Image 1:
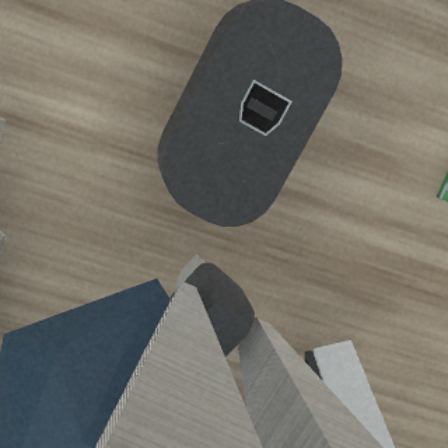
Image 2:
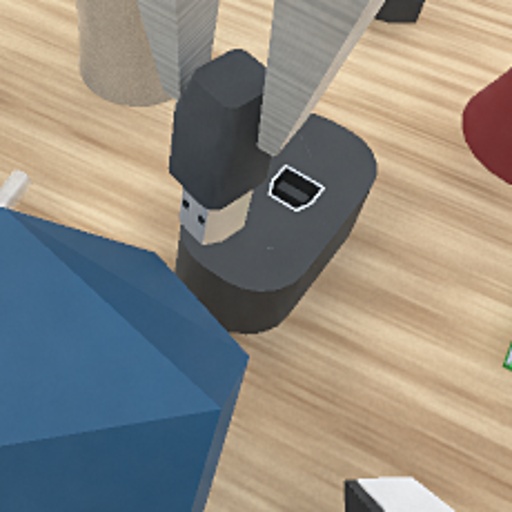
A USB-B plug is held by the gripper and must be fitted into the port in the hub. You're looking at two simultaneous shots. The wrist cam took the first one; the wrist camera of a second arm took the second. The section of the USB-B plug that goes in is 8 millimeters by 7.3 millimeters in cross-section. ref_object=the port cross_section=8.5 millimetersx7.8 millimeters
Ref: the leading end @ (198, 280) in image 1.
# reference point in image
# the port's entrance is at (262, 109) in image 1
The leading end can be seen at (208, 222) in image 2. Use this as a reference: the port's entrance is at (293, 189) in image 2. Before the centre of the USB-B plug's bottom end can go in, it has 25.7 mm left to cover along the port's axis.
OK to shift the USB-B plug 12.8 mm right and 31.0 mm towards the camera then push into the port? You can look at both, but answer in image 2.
Not yet. That move goes the wrong way. Turn the USB-B plug 14° counterclockwise, as seen from its rear end. Move the USB-B plug 12.8 mm right and 31.0 mm away from the camera. Then push it straight in.
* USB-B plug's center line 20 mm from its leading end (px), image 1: (211, 311)
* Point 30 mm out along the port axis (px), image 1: (291, 127)
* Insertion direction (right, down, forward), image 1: [-0.11, -0.37, 0.92]
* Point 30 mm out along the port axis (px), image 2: (328, 81)
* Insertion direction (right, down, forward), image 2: [-0.02, 0.55, 0.83]
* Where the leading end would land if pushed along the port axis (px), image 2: (193, 302)
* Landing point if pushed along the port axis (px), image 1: (185, 248)
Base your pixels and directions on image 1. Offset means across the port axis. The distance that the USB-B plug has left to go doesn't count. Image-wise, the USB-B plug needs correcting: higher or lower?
Higher
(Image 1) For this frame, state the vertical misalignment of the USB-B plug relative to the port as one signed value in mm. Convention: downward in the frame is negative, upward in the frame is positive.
-29.3 mm
